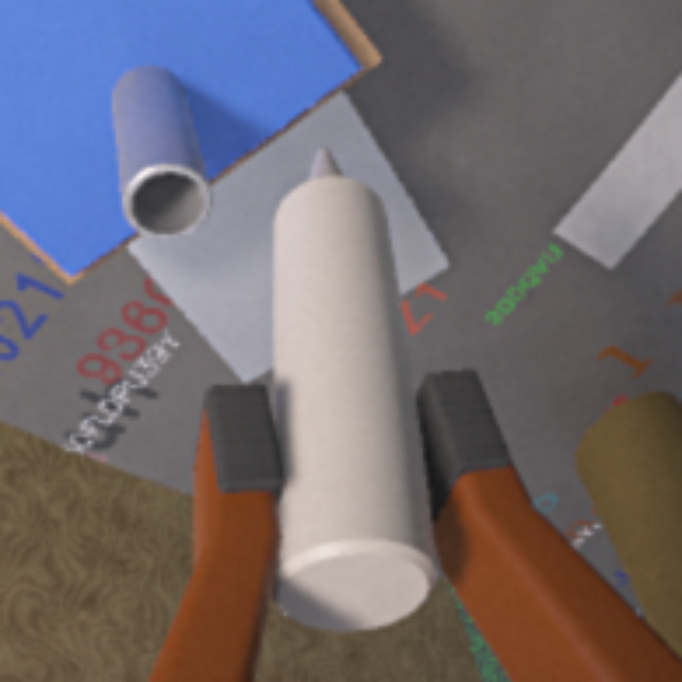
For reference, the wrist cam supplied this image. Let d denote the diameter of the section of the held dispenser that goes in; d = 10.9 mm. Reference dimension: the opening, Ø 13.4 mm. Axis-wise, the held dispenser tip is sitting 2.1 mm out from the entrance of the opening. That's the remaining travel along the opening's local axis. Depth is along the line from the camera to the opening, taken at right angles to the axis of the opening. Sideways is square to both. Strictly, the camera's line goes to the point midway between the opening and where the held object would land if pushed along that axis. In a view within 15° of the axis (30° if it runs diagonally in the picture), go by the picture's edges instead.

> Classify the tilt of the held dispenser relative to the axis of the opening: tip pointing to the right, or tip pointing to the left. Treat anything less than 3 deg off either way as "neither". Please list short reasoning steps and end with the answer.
Tip at [323, 153]
50 mm back along its center line: [341, 351]
If it were straight, that would be at [408, 338]
The difference has a component of 67.9 px to the left
At about 7.47 px/mm, that's 67.9 / 7.47 = 9.1 mm
Its tail end leans asin(9.1 / 50) = 10° that way, so its tip points to the right
Answer: right
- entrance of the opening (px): [167, 203]
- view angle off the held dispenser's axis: 32 deg
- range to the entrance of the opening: 17.6 cm
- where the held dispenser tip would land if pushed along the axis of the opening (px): [321, 147]
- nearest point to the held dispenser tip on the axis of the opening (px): [169, 210]
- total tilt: 11 deg
